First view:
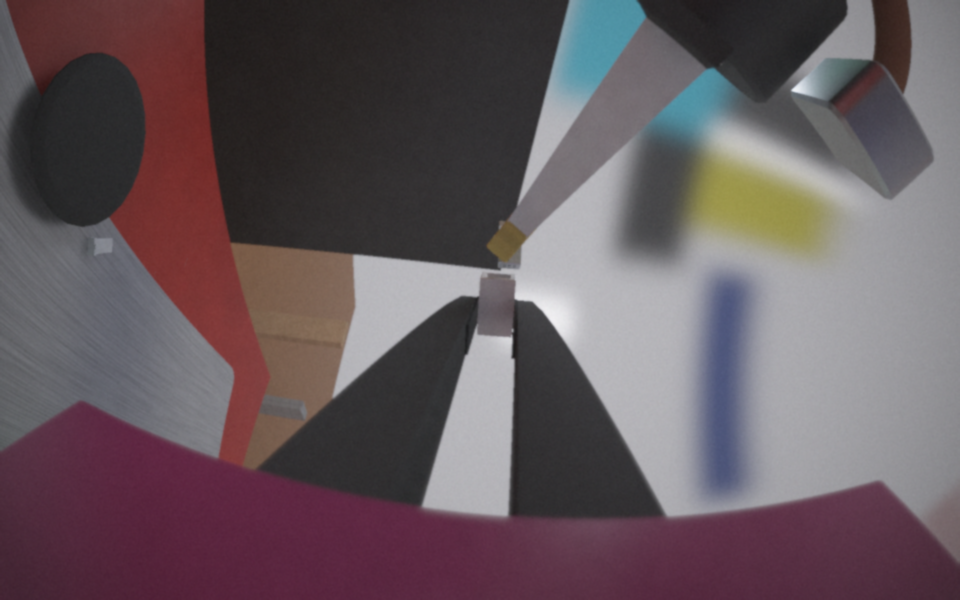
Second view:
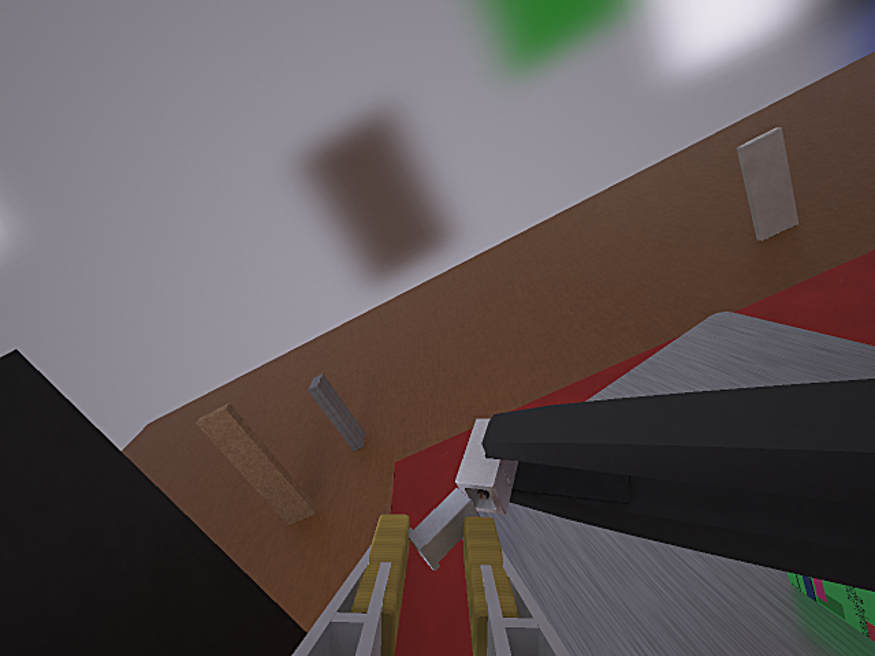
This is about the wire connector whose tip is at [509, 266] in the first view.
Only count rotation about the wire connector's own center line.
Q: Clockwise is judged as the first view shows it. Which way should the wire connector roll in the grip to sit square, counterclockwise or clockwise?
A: counterclockwise
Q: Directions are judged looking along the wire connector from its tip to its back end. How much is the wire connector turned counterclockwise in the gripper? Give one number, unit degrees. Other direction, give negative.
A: -32
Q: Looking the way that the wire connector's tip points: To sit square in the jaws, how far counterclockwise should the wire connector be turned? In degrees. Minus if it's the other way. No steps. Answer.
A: -32
